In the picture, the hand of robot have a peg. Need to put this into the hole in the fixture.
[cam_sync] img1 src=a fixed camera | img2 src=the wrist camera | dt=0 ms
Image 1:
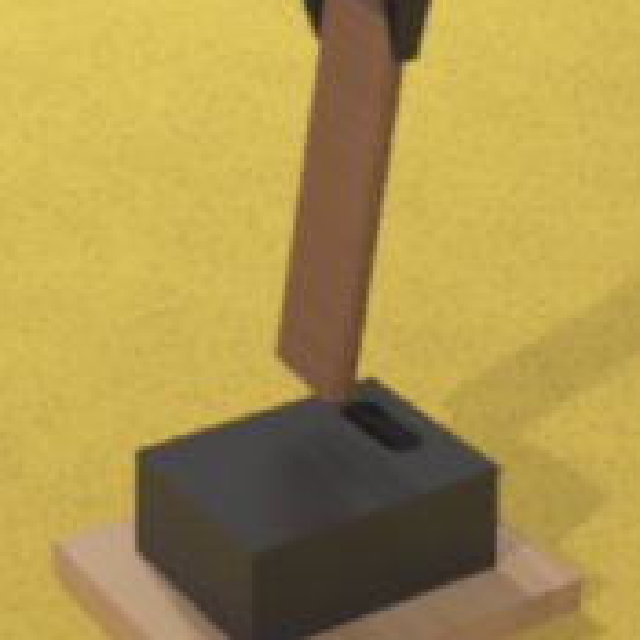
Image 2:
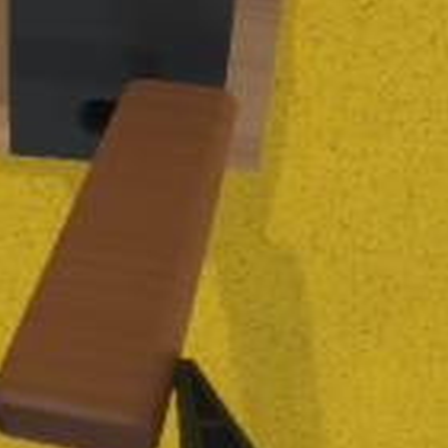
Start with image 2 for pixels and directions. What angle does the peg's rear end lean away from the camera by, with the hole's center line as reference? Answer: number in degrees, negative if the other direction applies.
3
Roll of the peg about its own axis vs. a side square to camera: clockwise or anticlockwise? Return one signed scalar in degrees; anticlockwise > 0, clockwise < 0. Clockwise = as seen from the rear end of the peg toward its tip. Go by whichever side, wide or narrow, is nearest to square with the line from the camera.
13
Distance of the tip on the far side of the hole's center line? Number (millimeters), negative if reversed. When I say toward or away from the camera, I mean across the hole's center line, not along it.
-13.8
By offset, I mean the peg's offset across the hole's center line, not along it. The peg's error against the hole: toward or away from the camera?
Toward
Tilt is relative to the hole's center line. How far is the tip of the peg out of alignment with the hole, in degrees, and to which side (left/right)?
8 degrees, right
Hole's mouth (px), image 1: [381, 425]
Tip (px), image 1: [313, 376]
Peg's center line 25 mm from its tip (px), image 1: [326, 293]
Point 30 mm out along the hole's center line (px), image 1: [384, 318]
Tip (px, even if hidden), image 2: [181, 100]
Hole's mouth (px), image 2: [131, 121]
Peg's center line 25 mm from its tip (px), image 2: [163, 152]
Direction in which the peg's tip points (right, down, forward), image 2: [0.25, -0.58, 0.77]
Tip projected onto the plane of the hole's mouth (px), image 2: [181, 79]
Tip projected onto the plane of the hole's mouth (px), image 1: [312, 419]
